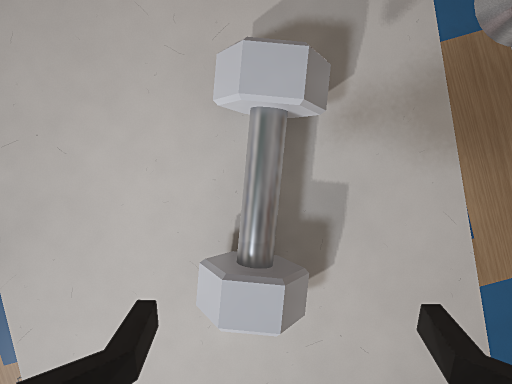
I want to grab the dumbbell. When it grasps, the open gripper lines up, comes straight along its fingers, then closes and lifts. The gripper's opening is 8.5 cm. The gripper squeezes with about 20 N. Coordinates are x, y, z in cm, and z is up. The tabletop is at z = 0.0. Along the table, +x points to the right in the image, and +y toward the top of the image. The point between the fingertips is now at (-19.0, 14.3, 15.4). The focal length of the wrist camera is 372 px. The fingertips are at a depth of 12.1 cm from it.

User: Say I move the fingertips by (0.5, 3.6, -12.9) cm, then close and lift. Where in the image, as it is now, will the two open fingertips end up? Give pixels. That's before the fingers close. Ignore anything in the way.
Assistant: (216, 184) and (343, 185)

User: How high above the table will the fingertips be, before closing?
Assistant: 2.5 cm

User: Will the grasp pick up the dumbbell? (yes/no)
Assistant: yes

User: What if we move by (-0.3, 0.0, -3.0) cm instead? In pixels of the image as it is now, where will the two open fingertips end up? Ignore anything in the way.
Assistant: (169, 284) and (378, 287)
